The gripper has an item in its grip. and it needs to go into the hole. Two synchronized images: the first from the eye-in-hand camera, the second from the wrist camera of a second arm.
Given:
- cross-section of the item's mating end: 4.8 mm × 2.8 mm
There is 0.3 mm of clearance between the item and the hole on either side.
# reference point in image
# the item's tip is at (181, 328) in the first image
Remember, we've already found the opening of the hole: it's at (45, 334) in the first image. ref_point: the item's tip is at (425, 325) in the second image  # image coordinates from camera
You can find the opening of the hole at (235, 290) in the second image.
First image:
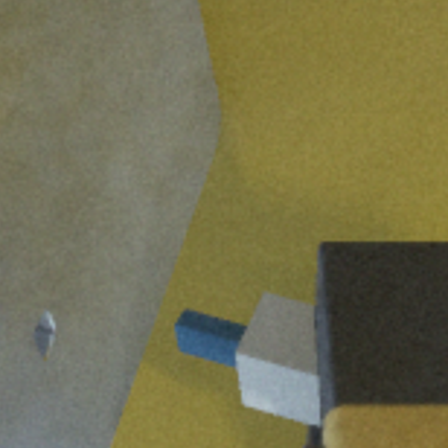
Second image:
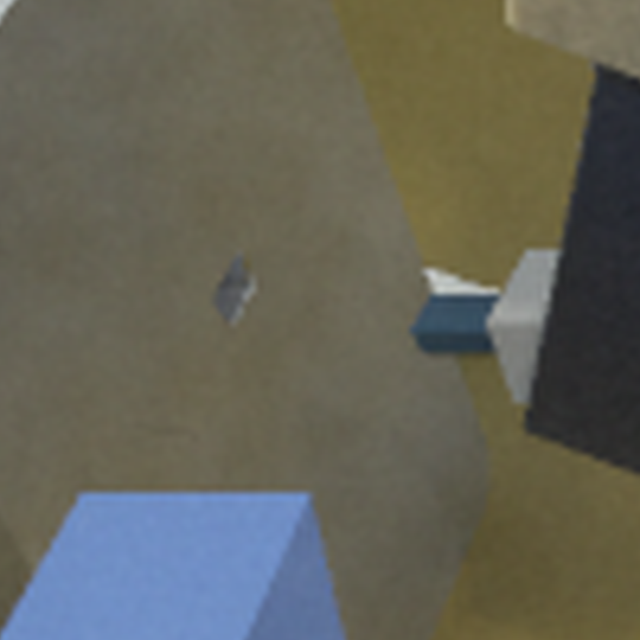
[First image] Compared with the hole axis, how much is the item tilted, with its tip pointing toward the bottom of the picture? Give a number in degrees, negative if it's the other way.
-4
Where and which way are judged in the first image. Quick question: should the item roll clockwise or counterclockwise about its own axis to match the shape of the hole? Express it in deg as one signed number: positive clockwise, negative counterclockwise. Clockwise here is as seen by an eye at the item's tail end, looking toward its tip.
-7
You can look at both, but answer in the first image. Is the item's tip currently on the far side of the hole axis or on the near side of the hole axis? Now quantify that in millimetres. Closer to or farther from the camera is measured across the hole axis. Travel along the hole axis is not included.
0.7 mm to the far side
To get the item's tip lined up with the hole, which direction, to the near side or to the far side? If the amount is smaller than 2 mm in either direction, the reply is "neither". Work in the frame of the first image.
neither
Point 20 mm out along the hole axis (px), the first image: (229, 373)
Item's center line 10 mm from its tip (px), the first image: (273, 354)
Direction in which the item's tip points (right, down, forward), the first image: [-0.92, -0.28, 0.27]
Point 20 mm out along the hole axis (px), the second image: (486, 306)
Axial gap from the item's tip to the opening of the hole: 14.0 mm
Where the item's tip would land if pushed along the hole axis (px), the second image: (253, 314)
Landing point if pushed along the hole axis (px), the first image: (54, 302)
